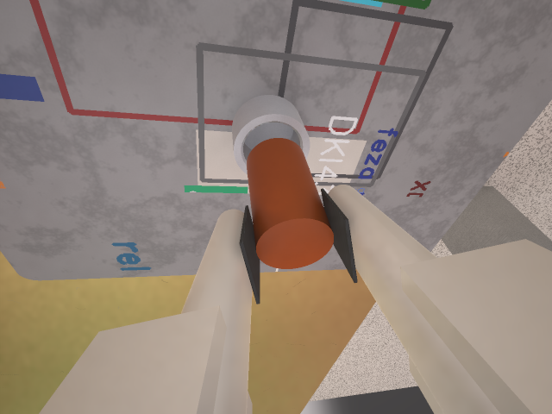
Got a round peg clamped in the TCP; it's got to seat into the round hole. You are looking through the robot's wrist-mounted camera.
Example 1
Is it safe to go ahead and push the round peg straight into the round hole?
Yes. It's lined up and straight, so push it straight in.
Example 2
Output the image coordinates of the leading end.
(275, 163)
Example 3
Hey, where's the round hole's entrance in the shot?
(272, 150)
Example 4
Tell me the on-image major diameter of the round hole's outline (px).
58
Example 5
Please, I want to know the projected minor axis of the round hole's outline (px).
49
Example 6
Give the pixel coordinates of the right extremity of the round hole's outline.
(300, 142)
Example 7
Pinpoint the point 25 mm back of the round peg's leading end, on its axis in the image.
(283, 196)
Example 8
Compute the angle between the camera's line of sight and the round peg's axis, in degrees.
36
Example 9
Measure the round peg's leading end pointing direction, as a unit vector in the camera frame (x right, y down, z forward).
[-0.14, -0.69, 0.71]
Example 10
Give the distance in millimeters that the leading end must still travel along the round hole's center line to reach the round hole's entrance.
13.2 mm
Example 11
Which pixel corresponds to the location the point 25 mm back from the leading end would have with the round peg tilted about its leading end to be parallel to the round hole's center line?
(284, 196)
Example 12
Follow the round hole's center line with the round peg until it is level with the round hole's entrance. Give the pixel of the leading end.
(272, 149)
